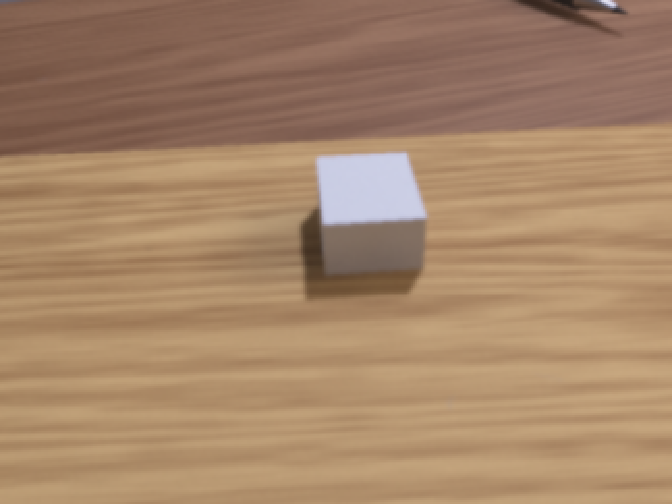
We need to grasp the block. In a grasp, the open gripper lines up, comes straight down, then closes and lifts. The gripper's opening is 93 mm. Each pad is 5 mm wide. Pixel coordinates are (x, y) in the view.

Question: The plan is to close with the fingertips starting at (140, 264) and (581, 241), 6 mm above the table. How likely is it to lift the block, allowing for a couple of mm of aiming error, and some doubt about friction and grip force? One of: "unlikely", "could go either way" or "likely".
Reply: could go either way
